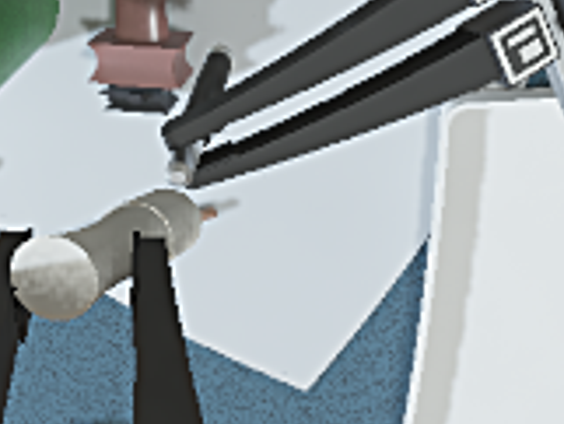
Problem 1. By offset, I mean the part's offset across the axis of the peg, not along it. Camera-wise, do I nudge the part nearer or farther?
farther
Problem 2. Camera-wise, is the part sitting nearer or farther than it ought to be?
nearer
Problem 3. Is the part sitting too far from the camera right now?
No
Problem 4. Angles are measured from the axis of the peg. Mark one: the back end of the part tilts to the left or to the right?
left
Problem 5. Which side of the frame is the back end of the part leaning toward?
Left
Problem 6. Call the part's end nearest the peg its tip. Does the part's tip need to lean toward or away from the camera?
It needs to lean toward the camera.
